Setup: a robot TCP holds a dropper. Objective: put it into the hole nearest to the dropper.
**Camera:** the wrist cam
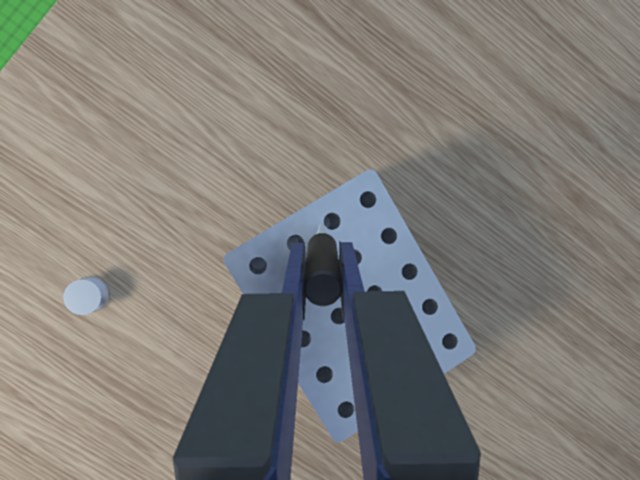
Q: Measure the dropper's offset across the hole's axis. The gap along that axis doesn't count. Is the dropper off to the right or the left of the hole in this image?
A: The left

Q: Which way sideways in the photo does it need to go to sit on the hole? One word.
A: right

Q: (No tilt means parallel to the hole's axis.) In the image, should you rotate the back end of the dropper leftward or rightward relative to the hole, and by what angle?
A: Rightward, 7°

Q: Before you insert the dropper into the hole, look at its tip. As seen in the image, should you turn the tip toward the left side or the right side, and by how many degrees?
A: The left side, 7 degrees

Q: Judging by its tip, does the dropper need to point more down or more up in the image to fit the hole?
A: down

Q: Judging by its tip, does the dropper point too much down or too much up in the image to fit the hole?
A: up

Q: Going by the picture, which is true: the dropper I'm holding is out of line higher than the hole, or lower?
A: lower
